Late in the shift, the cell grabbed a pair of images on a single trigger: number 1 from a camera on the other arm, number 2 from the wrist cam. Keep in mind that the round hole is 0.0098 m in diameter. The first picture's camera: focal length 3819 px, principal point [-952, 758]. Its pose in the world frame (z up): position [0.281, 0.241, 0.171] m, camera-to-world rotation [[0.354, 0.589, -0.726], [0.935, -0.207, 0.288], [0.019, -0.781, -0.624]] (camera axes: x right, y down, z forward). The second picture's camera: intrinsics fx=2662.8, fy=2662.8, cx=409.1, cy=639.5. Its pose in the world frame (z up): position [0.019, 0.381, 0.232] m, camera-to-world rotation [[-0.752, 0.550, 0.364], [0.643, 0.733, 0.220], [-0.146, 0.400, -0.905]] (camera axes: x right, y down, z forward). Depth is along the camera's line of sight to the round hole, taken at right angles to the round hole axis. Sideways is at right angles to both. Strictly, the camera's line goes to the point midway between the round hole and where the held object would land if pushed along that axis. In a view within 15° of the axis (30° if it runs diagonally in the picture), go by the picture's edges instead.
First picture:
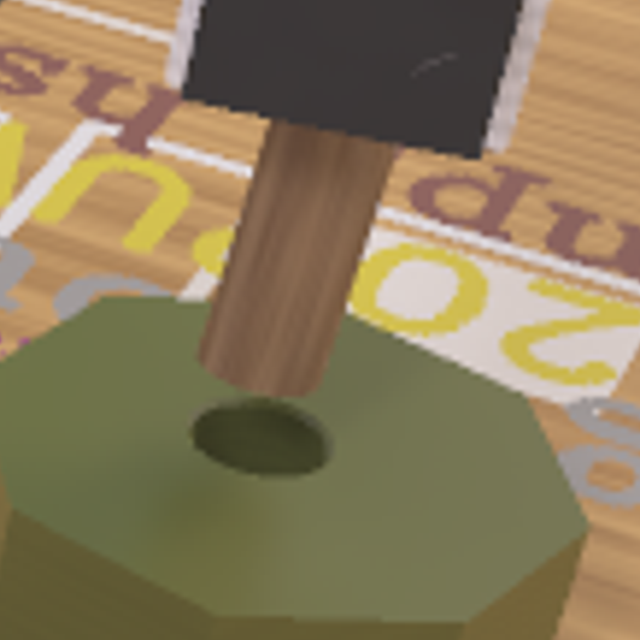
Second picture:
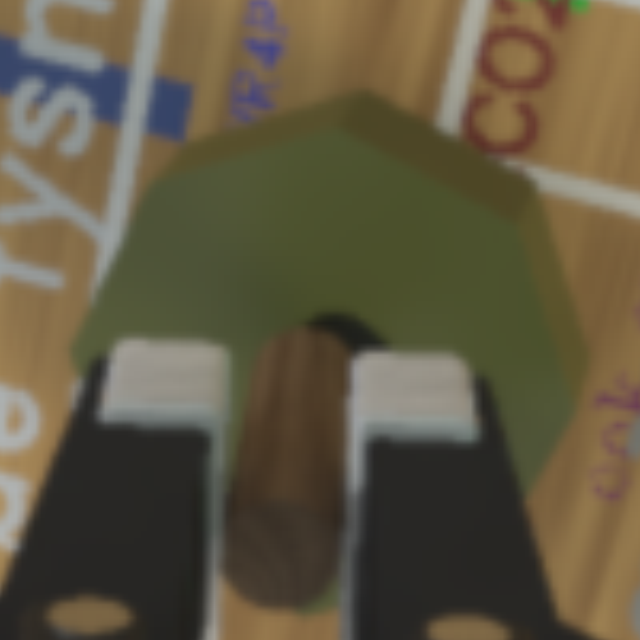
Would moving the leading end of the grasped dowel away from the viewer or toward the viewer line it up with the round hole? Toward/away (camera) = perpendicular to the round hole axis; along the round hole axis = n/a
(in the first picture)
away
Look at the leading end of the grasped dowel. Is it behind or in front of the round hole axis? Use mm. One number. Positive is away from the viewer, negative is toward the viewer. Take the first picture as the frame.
-1.6
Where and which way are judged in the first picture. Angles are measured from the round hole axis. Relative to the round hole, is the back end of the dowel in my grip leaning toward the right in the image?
Yes
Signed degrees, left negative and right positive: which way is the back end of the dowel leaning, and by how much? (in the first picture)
+3.2°
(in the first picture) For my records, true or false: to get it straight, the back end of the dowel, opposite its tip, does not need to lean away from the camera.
True
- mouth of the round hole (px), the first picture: [260, 435]
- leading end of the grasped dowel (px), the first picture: [258, 367]
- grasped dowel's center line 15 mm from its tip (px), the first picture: [320, 176]
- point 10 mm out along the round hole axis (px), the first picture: [290, 319]
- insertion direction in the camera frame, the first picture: [-0.02, 0.78, 0.62]
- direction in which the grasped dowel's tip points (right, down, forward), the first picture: [-0.12, 0.83, 0.54]
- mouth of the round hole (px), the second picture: [336, 370]
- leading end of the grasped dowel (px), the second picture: [305, 377]
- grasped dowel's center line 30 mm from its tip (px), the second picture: [283, 527]
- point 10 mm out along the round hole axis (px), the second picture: [315, 407]
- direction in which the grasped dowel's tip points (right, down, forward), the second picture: [0.02, -0.46, 0.89]
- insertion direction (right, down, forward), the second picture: [0.15, -0.40, 0.90]
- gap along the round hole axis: 6.5 mm
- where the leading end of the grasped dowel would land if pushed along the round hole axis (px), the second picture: [318, 354]
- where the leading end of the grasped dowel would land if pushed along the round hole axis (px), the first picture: [239, 443]
